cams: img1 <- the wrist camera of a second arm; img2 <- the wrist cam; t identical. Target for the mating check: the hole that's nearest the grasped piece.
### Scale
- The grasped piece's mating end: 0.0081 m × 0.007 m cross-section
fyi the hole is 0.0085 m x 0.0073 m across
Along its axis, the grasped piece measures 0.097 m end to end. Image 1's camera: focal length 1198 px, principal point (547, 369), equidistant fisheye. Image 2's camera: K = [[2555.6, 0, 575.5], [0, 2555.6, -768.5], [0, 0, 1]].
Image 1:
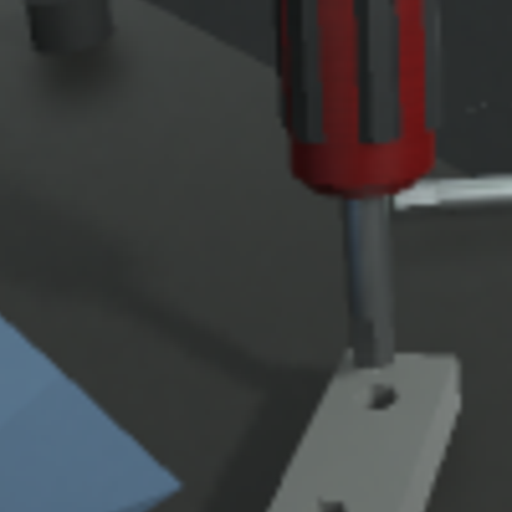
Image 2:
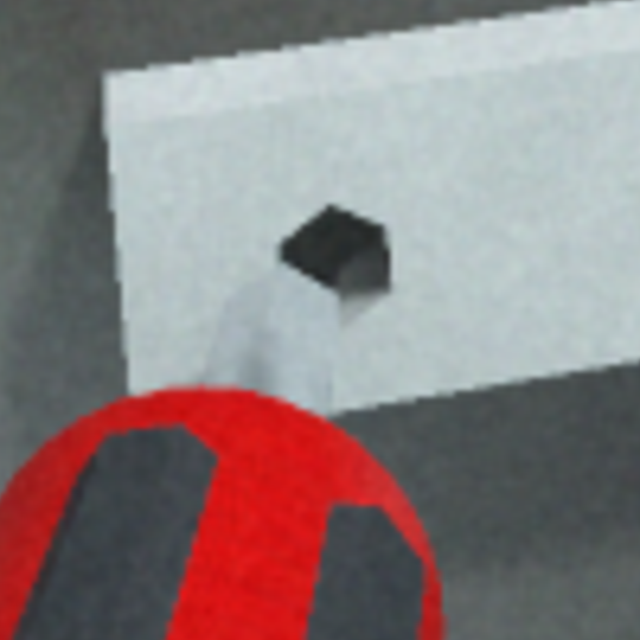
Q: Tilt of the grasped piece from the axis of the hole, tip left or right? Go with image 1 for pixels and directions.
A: left

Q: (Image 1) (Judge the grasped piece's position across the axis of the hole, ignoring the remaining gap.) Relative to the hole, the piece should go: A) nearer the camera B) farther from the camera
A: A

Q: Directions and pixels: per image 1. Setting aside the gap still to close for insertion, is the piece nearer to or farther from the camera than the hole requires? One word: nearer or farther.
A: farther

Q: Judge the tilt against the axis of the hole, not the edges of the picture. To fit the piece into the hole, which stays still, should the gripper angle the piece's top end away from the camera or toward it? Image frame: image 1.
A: Angle the top end 10 degrees toward the camera.

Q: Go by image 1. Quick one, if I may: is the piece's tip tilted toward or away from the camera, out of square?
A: Toward
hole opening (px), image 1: (376, 397)
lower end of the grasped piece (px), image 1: (373, 362)
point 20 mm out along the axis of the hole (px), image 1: (364, 301)
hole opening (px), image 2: (335, 267)
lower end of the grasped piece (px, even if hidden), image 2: (283, 322)
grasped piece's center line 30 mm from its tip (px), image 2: (218, 565)
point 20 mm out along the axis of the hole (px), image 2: (365, 395)
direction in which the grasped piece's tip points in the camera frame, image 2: [0.00, 0.00, 1.00]
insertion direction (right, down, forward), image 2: [-0.18, 0.02, 0.98]
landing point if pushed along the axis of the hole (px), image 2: (278, 293)
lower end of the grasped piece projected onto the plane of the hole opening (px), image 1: (376, 384)
